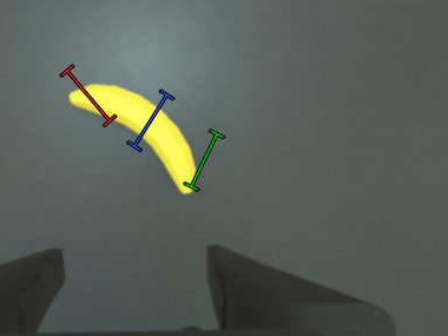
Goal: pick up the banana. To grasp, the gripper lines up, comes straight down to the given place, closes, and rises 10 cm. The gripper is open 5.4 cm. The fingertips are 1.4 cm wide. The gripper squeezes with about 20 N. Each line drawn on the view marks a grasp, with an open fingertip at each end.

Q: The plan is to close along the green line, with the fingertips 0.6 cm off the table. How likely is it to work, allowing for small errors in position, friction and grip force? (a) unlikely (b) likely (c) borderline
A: a
